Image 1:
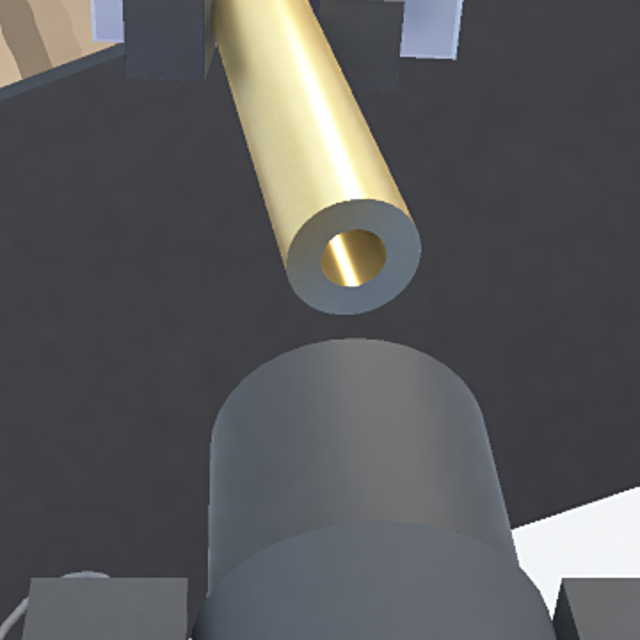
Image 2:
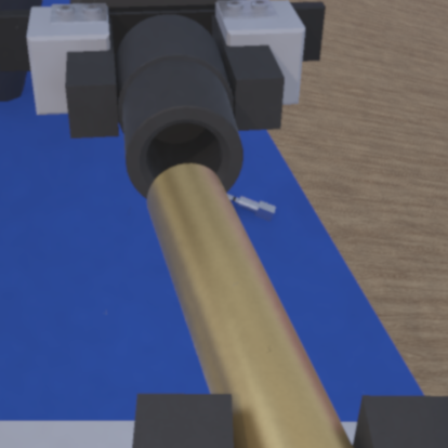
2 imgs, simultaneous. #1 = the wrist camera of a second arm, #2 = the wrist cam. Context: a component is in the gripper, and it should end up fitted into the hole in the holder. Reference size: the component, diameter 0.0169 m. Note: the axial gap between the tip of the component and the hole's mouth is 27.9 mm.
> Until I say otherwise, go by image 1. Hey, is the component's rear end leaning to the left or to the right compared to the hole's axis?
Left

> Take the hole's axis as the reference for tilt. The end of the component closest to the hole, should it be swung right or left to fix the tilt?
It should be swung left.
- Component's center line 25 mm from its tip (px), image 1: (316, 162)
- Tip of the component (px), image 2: (185, 198)

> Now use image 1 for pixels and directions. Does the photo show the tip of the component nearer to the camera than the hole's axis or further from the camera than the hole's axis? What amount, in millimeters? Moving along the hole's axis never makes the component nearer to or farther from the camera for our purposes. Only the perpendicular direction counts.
6 mm nearer

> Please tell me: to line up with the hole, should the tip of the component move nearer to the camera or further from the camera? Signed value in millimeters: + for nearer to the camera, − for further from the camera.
-6
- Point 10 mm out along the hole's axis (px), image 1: (340, 390)

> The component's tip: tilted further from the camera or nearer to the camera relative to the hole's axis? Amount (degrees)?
1° further

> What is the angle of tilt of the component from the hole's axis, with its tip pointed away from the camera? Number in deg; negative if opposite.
1
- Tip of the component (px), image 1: (353, 258)
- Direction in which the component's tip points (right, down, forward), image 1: [0.12, 0.59, -0.80]
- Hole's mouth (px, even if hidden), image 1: (347, 447)
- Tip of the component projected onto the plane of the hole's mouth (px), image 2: (175, 137)

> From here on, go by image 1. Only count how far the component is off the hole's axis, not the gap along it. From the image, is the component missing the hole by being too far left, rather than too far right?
No

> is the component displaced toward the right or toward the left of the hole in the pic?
toward the right
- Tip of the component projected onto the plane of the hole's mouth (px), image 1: (374, 399)
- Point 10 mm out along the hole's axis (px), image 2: (188, 181)
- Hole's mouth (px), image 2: (185, 161)
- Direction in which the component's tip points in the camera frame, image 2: [-0.24, -0.60, 0.77]
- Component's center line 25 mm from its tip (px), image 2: (213, 265)
